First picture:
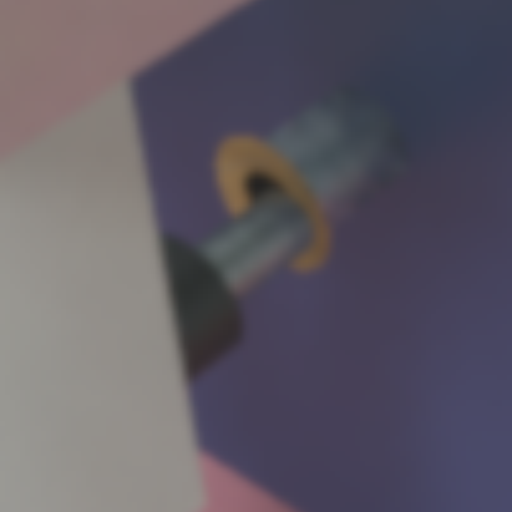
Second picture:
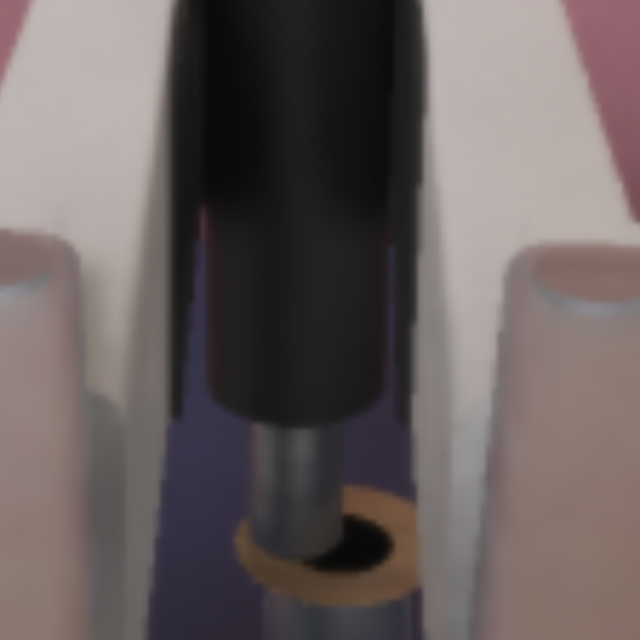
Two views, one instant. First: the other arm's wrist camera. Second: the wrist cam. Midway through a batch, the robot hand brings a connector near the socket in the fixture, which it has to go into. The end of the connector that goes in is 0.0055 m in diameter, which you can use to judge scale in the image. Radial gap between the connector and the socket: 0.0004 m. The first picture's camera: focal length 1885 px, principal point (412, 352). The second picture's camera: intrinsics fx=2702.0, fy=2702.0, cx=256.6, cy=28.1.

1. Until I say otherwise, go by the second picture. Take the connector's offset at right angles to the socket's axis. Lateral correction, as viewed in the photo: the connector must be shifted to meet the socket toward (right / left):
Right
